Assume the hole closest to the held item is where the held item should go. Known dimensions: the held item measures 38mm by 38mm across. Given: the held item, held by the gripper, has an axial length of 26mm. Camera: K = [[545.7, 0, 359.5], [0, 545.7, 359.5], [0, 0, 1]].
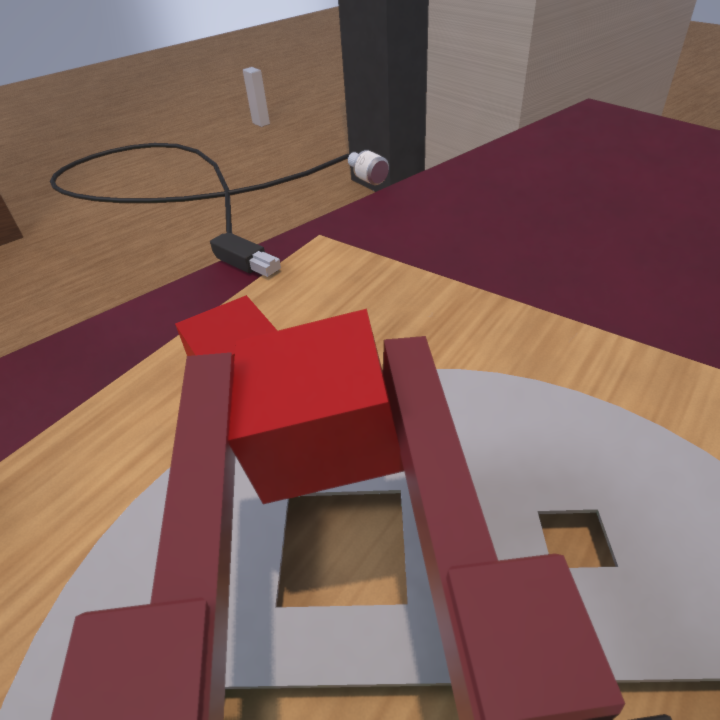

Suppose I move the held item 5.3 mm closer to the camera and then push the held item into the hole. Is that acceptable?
Not yet. Swing the held item's back end 8.3 degrees right and 3.7 degrees closer to the camera, pivoting on its lower end. Turn it 7.3 degrees clockwise, as seen from its back end. Then make that move, and slide it straight in.
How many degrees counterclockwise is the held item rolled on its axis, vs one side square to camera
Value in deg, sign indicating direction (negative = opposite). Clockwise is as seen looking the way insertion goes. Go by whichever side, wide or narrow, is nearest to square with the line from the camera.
-11.0
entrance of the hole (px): (342, 544)
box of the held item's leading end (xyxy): [263, 374, 405, 504]
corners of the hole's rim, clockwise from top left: (288, 493), (400, 489), (407, 604), (275, 607)
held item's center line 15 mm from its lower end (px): (314, 397)
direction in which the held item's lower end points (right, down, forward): [0.21, 0.74, 0.64]
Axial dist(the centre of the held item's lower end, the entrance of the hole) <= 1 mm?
no
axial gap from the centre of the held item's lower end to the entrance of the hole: 52.7 mm
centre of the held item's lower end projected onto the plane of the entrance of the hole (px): (343, 529)
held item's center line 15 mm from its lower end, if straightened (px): (323, 397)
